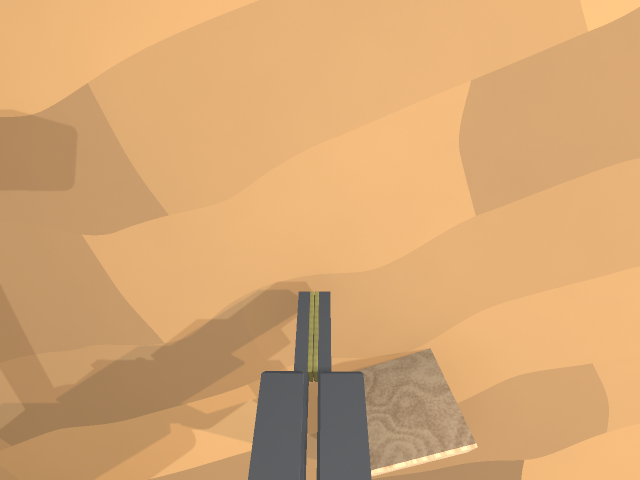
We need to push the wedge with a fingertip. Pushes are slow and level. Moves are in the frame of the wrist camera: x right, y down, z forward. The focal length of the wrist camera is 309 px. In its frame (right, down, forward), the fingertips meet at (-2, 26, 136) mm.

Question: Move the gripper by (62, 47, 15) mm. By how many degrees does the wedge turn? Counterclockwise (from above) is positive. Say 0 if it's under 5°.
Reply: -21

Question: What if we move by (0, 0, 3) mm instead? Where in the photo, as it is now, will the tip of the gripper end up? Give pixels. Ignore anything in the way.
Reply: (315, 297)

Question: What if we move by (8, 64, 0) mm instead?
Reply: (333, 443)

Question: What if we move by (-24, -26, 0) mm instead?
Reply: (260, 238)

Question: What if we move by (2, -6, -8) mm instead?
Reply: (320, 286)

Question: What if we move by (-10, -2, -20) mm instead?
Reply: (286, 303)
